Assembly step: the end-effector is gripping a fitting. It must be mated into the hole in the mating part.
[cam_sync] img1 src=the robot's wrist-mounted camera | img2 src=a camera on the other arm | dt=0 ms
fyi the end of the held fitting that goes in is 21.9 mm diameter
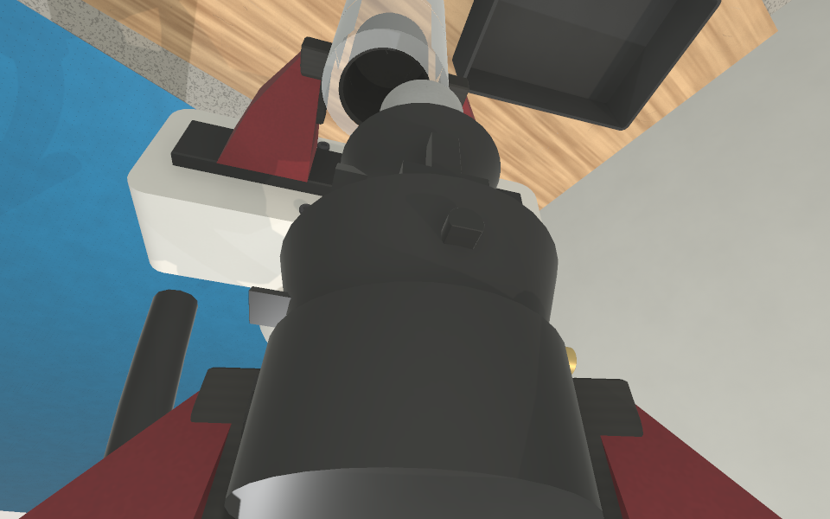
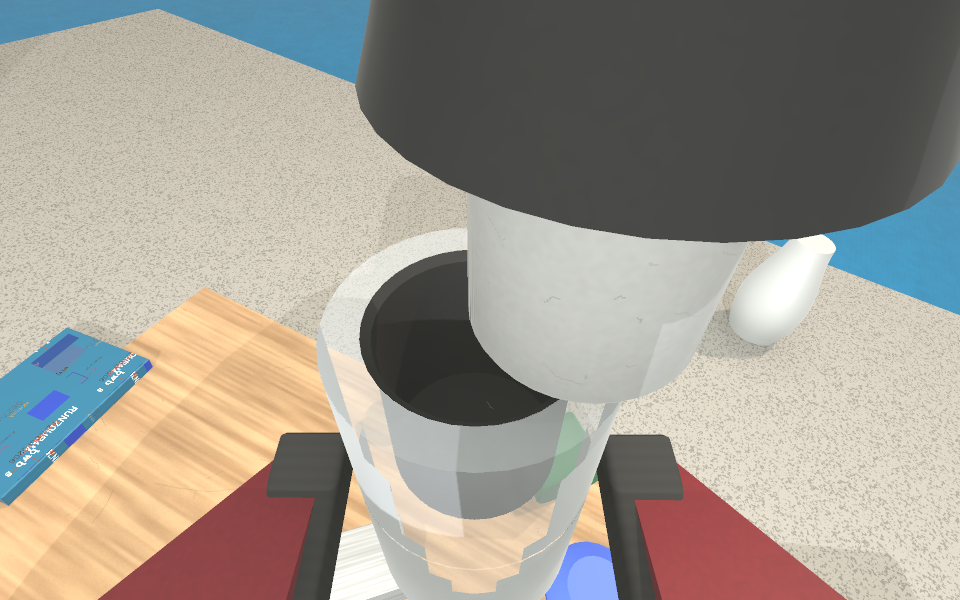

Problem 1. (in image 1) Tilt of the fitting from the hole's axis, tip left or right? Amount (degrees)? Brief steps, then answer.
Tip at (421, 117)
50 mm back along its center line: (418, 262)
If it were straight, that would be at (418, 262)
The difference has a component of 0.0 px left
At about 5.31 px/mm, that's 0.0 / 5.31 = 0.0 mm
Its tail end leans asin(0.0 / 50) = 0° that way
Answer: 0°
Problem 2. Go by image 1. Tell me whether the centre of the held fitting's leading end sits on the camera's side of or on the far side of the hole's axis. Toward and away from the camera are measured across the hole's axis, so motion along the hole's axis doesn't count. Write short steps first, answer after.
Image 1: tip at (421, 117), hole at (385, 94)
Image 2: tip at (579, 313), hole at (475, 324)
Let g be the gap along the axis, d the offset away from image 1's camera, and s the offset to the right in image 1
s ≈ 9.8 mm
In image 1 it looks 4.2 mm out along the axis: 0.49 g + 0.87 d - 0.07 s = 4.2
In image 2 it looks 1.2 mm out along the axis: 0.66 g - 0.74 d + 0.13 s = 1.2
Solving: g = 3.8 mm, d = 3.5 mm
Answer: Far side
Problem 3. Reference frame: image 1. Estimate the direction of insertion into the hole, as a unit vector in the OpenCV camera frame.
[0.03, -0.75, 0.66]
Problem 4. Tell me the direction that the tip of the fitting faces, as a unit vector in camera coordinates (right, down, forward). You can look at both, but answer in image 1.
[0.03, -0.75, 0.66]
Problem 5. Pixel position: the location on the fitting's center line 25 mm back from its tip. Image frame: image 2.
(636, 49)
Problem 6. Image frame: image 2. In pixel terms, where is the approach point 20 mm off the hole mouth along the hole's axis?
(475, 156)
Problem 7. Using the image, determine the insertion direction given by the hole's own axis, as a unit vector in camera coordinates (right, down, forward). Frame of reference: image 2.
[0.00, 0.70, 0.72]
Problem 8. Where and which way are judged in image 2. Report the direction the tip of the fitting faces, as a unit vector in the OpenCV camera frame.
[0.00, 0.70, 0.72]
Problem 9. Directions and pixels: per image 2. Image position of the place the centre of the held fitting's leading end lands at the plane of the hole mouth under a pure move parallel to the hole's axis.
(574, 337)
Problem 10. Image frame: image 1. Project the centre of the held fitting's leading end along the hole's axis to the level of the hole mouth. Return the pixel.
(421, 109)
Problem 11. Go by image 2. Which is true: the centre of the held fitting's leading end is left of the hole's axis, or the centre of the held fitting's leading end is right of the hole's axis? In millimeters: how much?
Right, 10.4 mm
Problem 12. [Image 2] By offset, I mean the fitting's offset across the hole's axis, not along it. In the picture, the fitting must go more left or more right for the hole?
More left
